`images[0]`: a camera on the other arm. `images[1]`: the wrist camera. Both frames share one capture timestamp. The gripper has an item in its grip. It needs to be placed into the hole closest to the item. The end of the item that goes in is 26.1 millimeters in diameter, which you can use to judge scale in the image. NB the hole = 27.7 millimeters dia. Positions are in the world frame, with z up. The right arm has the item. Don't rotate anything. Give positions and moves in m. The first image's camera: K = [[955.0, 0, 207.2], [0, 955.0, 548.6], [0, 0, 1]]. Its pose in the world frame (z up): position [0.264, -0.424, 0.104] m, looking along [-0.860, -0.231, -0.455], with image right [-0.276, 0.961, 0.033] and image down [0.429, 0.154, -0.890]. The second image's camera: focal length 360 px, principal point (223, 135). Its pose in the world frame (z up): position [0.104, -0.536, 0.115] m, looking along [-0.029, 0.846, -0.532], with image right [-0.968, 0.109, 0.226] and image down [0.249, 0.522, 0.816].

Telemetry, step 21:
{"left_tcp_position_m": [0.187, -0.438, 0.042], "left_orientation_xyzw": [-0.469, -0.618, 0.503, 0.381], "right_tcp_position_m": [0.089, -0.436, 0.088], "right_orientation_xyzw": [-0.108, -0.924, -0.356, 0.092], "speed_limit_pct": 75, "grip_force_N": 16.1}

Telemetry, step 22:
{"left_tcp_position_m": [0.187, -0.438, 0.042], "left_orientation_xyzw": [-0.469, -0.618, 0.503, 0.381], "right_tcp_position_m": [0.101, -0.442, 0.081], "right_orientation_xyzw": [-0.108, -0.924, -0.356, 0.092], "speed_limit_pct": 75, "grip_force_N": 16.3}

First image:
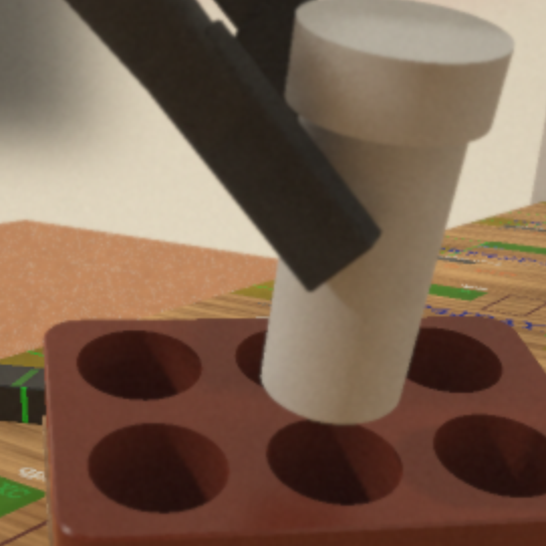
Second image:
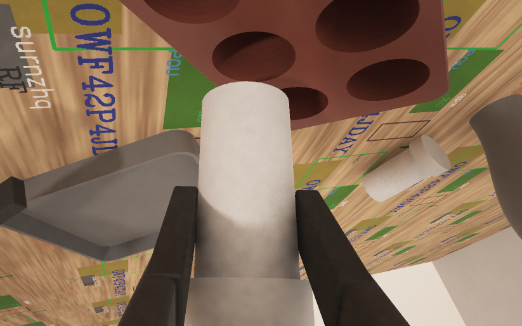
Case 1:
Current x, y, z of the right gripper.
[0.101, -0.442, 0.081]

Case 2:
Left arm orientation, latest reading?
[-0.469, -0.618, 0.503, 0.381]

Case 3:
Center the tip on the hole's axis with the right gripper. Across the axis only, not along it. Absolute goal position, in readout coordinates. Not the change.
[0.098, -0.438, 0.081]
